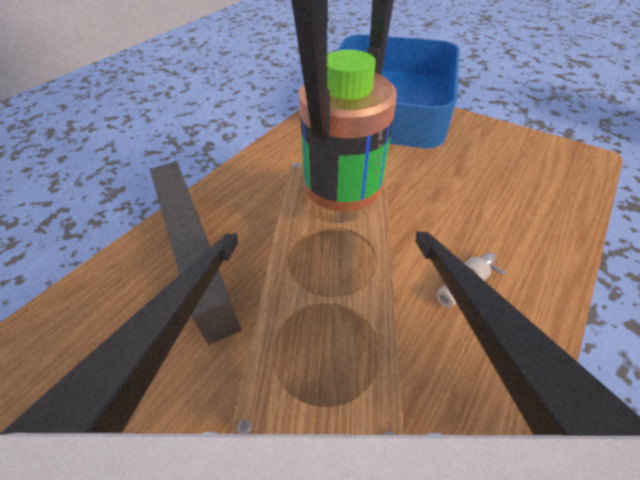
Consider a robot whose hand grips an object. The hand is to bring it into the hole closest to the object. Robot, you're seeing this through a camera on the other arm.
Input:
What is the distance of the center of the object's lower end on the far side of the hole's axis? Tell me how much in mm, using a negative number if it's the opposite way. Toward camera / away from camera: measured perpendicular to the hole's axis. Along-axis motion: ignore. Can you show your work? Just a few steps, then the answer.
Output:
Leading end at (342, 186), hole at (337, 195)
Gap along the axis ≈ 20.1 mm
Pushed straight in, it lands at (341, 211)
Its miss has a component of 16.0 px closer to the camera
Scale that way ≈ 1.07 px/mm
Offset = 16.0 / 1.07 = 15.0 mm
=> -15.0
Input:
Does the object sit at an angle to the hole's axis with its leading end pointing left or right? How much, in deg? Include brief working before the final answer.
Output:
Leading end at (342, 186)
50 mm back along its center line: (346, 106)
If it were straight, that would be at (345, 105)
The difference has a component of 1.2 px right
At about 2.11 px/mm, that's 1.2 / 2.11 = 0.6 mm
Its upper end leans asin(0.6 / 50) = 1° that way, so its leading end points left
=> 1° left
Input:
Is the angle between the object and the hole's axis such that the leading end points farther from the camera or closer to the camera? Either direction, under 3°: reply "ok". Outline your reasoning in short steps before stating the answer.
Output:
Leading end at (342, 186)
50 mm back along its center line: (346, 106)
If it were straight, that would be at (345, 105)
The difference has a component of 0.3 px closer to the camera
At about 1.05 px/mm, that's 0.3 / 1.05 = 0.3 mm
Its upper end leans asin(0.3 / 50) = 0° that way
=> ok
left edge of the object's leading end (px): (307, 186)
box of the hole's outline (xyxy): [299, 172, 374, 222]
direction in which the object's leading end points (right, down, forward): [0.01, 0.66, 0.75]
